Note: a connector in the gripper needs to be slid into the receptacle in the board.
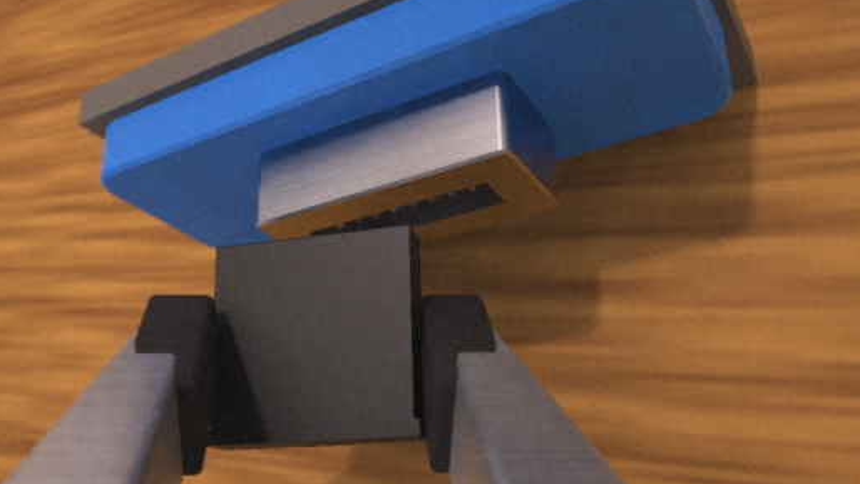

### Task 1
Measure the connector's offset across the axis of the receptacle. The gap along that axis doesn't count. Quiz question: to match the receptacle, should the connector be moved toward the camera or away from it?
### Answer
Away from it
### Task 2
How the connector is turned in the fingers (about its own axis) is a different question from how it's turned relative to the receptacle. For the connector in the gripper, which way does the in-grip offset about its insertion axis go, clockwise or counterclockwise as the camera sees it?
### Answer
counterclockwise
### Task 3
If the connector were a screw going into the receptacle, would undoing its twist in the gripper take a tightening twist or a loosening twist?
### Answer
It would take a tightening twist of 21 degrees.
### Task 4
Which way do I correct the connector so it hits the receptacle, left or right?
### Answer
right
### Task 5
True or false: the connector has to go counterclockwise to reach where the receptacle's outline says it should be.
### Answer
True.
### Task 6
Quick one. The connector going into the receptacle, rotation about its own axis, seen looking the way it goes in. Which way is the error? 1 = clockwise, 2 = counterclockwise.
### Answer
1
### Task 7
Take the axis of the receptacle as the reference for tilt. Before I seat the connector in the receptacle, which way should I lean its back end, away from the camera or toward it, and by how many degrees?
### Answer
Toward the camera, by 7 degrees.
